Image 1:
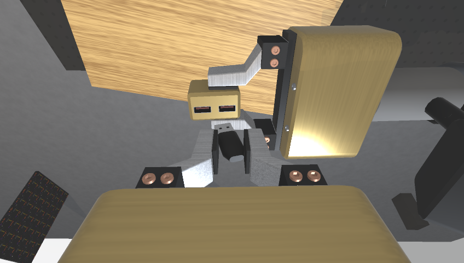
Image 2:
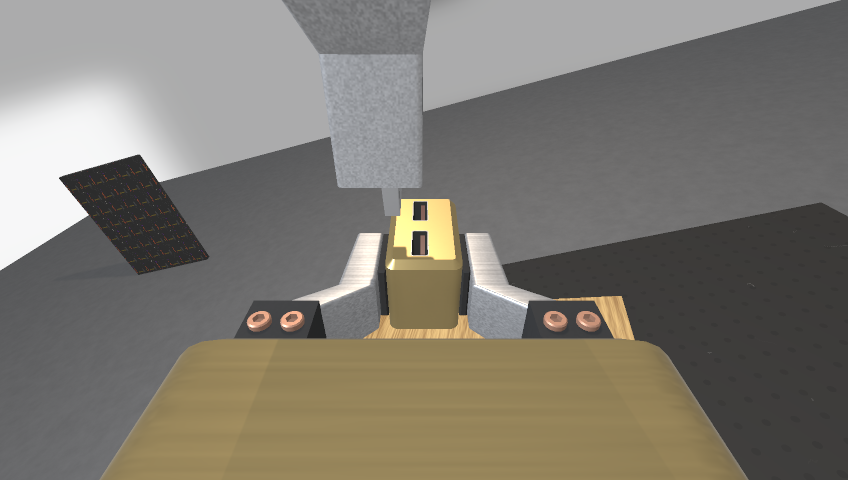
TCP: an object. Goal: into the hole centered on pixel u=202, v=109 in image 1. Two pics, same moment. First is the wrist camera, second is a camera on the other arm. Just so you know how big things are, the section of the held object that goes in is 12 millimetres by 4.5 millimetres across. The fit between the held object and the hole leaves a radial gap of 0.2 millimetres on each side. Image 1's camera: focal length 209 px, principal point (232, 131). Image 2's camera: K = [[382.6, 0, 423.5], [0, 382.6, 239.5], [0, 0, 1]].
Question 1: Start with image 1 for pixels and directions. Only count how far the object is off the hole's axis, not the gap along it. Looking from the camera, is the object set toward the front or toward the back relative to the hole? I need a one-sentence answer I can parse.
It is set toward the back.
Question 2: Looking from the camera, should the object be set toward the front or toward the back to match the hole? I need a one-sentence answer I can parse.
It should be set toward the front.
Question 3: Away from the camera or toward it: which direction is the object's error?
Away from the camera.
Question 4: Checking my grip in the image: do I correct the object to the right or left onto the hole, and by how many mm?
Left, 14 mm
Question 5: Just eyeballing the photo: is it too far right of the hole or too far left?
It's too far right.
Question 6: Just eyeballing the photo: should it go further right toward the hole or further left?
It should go further left.
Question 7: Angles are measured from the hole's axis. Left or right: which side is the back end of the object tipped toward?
Right
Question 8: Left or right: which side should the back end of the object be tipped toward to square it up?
Left
